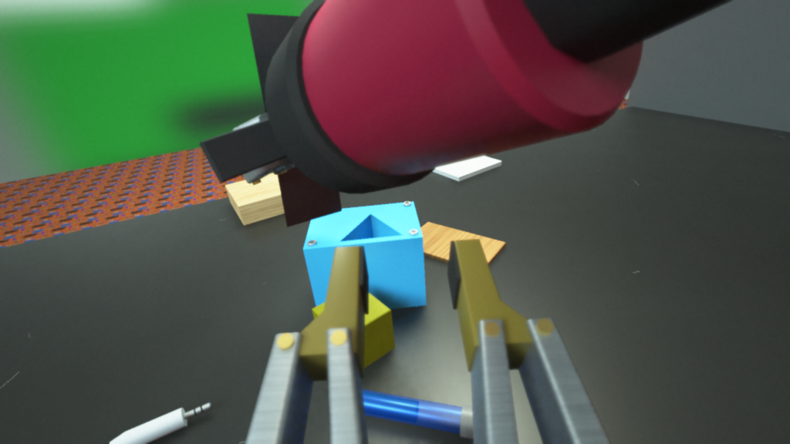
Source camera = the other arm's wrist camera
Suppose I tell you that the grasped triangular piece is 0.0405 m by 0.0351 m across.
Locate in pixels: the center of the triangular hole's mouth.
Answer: (371, 229)

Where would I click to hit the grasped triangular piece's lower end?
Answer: (307, 215)

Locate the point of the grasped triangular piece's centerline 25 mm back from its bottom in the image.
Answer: (301, 179)

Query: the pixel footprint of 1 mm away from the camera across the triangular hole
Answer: 0.7

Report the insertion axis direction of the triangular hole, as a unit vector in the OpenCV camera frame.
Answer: [0.08, 0.88, 0.47]

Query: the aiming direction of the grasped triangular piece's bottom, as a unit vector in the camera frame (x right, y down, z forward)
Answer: [0.09, 0.95, 0.31]

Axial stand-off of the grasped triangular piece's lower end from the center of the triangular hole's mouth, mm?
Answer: 18.2 mm

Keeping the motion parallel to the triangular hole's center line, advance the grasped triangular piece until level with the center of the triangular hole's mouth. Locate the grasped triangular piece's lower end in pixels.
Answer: (312, 238)

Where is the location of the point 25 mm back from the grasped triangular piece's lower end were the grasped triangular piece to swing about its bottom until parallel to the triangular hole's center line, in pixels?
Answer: (300, 181)

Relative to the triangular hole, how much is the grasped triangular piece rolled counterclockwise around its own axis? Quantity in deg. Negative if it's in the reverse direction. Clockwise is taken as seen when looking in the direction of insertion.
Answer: +37

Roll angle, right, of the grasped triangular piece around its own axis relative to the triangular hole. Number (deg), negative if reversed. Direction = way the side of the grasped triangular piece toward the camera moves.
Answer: +37

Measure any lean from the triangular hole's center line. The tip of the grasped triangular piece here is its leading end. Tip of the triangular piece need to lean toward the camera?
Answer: No

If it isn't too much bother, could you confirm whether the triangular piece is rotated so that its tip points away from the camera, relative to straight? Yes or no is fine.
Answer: No

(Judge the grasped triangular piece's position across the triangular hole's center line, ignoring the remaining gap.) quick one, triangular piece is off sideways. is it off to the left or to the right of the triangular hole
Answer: to the left

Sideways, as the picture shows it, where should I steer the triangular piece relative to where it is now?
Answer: Further right
